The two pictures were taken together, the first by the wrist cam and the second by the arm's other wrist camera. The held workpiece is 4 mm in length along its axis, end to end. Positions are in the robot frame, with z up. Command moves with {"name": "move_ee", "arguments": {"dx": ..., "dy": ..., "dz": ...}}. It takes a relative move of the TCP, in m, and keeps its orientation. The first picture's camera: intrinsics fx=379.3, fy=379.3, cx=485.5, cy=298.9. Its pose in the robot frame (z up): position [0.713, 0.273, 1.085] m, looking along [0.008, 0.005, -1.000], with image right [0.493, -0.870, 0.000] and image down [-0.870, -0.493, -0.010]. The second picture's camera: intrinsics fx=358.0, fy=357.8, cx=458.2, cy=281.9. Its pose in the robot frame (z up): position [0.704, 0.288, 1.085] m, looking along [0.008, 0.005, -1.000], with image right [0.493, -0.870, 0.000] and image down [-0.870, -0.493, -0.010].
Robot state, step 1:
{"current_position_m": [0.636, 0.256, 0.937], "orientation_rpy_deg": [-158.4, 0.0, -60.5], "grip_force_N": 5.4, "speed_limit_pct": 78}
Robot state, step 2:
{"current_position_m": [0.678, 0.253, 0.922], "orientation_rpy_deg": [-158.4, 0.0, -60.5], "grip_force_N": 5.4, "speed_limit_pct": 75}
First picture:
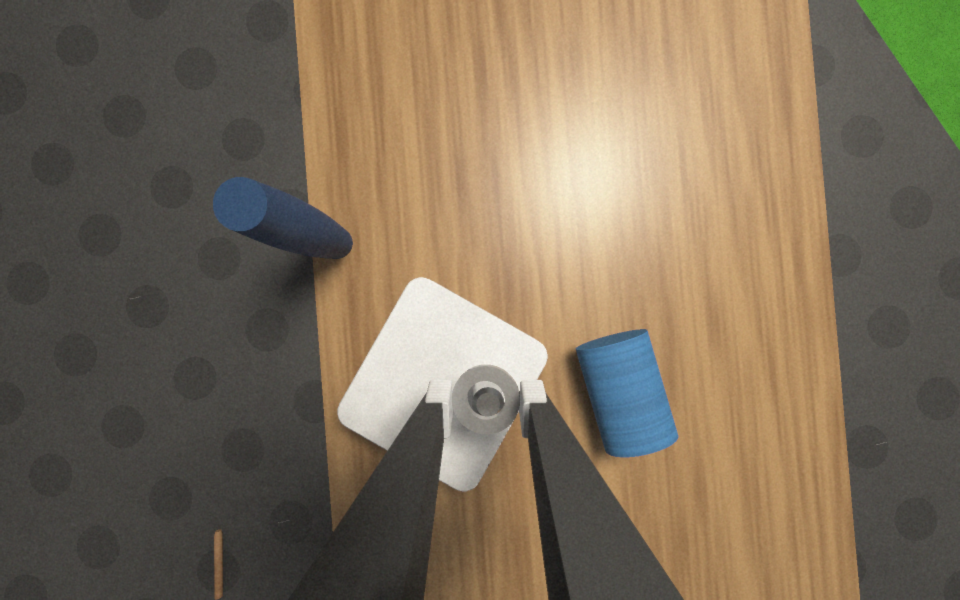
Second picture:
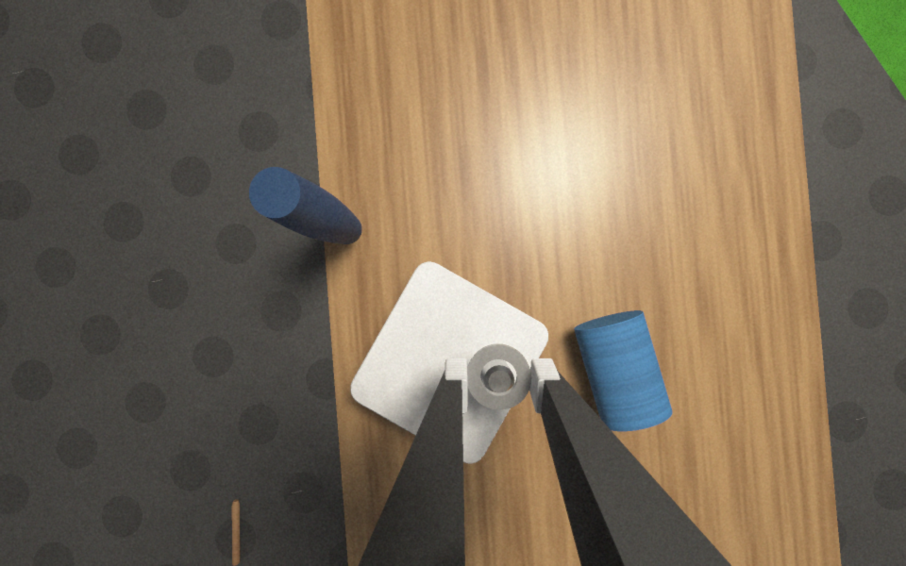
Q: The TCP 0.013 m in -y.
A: {"name": "move_ee", "arguments": {"dx": 0.000, "dy": -0.013, "dz": 0.000}}
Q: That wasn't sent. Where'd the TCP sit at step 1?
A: [0.636, 0.256, 0.937]
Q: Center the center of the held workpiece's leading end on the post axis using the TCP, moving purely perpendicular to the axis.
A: {"name": "move_ee", "arguments": {"dx": -0.003, "dy": -0.002, "dz": 0.000}}
